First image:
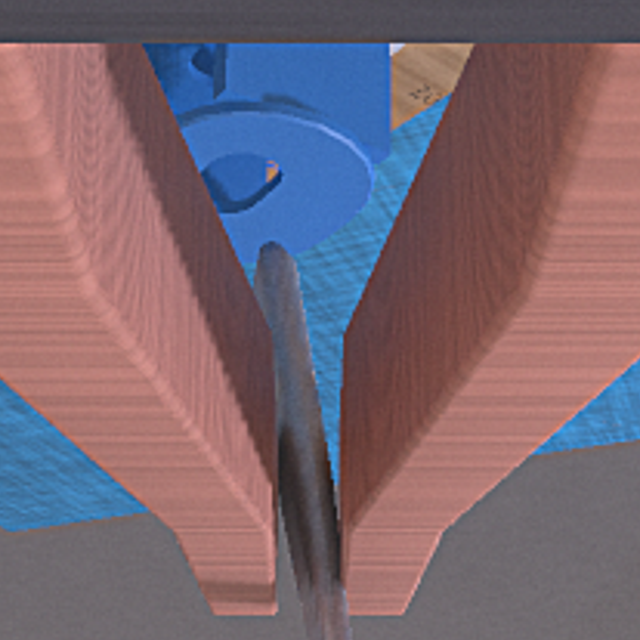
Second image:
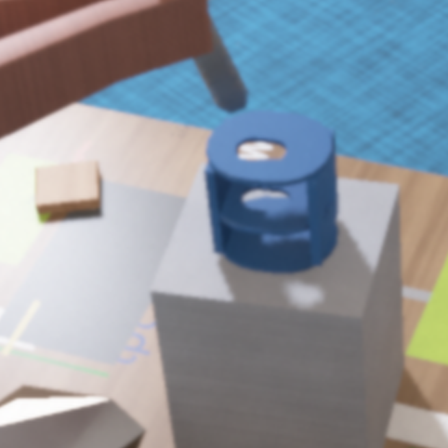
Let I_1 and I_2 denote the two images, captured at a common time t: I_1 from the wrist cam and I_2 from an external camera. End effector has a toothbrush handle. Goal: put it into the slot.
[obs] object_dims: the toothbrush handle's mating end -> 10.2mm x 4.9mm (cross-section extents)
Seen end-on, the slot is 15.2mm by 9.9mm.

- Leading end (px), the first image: (269, 259)
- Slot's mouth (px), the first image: (233, 184)
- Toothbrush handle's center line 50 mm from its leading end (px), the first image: (322, 593)
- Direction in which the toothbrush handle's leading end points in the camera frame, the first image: [-0.13, -0.85, 0.51]
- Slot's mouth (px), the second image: (261, 149)
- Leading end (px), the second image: (237, 108)
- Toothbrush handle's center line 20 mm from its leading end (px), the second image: (210, 56)
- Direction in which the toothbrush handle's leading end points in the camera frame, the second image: [0.37, 0.72, 0.59]
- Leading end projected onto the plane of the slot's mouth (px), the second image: (240, 143)
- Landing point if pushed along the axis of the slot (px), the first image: (270, 164)

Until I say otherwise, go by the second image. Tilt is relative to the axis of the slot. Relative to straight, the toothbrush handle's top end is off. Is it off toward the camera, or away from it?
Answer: away

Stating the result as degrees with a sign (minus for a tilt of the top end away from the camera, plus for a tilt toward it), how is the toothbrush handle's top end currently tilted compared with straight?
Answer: -3.2°

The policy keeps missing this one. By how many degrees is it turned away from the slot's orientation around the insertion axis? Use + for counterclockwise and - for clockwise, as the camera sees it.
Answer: 22.2°

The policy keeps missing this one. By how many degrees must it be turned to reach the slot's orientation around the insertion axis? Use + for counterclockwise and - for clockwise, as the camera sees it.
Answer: -22.2°

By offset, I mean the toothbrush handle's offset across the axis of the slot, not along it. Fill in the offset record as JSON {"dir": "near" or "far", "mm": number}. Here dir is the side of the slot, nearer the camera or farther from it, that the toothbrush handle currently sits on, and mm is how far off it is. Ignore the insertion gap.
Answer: {"dir": "far", "mm": 3.5}

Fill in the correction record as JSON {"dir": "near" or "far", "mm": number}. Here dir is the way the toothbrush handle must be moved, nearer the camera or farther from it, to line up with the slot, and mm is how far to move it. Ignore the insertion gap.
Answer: {"dir": "near", "mm": 3.5}

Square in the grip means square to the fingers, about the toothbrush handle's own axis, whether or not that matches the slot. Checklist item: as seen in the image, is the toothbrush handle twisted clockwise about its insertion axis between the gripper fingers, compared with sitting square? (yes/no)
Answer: Yes

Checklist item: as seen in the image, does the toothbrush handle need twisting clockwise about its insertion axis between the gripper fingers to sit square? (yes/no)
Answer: No

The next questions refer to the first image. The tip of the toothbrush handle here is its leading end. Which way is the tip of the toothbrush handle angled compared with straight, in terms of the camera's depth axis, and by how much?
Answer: Away from the camera, 16.2°

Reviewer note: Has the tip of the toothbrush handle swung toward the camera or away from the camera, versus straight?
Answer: The tip has swung 16.2° away from the camera.
